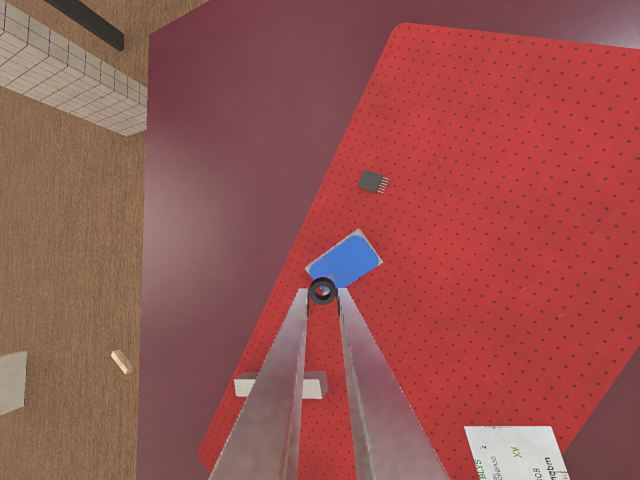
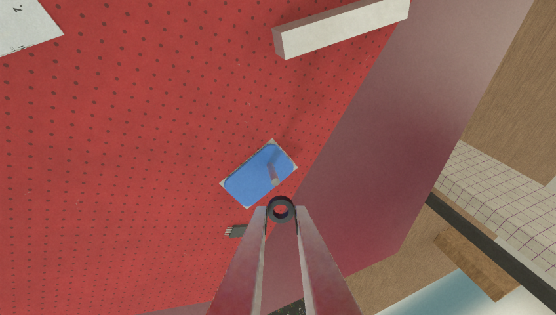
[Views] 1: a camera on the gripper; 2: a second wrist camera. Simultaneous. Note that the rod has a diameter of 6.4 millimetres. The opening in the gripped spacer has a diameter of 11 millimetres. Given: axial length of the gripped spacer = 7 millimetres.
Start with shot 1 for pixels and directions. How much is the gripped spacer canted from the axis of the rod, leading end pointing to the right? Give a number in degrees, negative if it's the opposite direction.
-9

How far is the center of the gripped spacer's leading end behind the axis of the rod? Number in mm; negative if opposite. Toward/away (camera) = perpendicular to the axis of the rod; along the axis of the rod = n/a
-12.2
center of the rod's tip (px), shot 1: (327, 295)
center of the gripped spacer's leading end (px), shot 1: (322, 288)
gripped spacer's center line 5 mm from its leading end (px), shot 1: (322, 292)
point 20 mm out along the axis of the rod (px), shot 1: (323, 309)
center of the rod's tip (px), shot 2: (275, 182)
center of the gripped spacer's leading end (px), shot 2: (280, 206)
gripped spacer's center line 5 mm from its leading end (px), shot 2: (280, 210)
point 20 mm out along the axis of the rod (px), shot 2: (279, 194)
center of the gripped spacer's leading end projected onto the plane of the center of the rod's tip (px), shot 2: (277, 197)
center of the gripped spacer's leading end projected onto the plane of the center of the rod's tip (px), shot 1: (325, 280)
